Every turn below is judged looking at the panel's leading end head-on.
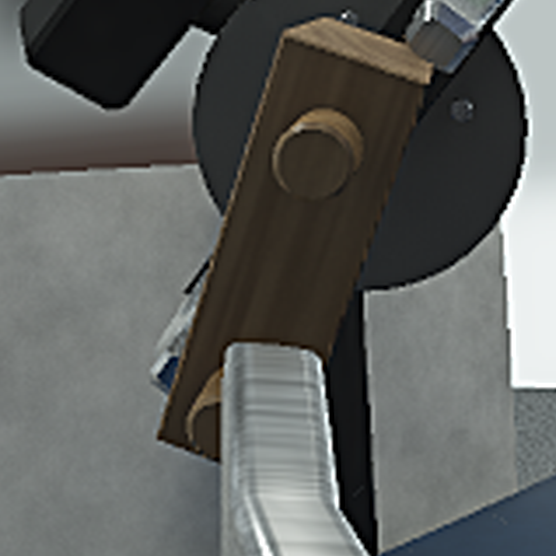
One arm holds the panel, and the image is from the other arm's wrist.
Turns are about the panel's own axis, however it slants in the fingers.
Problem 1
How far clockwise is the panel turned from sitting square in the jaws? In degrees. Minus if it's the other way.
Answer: -18
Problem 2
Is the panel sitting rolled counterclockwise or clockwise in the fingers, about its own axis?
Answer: Counterclockwise
